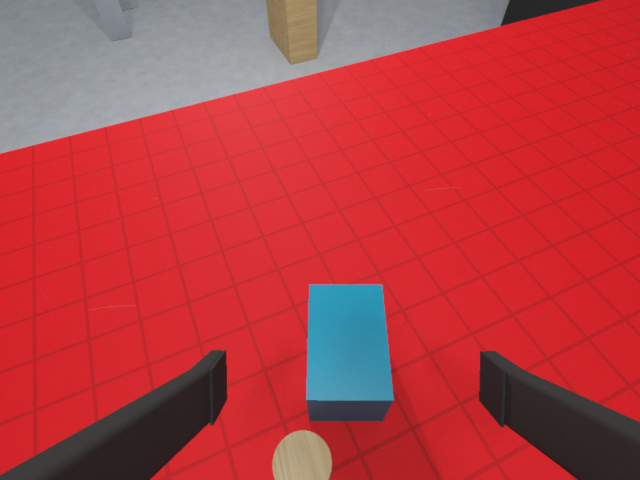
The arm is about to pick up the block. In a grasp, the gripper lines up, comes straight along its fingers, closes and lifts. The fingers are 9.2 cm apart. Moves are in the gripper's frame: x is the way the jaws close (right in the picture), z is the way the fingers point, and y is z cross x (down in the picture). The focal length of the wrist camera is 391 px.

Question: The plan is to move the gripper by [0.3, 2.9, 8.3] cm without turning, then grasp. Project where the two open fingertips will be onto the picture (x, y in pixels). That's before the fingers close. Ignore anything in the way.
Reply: [268, 365] and [427, 365]

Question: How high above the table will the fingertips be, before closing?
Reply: 5.1 cm

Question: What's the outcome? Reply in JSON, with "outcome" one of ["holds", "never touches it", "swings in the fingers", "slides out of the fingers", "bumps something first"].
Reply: {"outcome": "holds"}
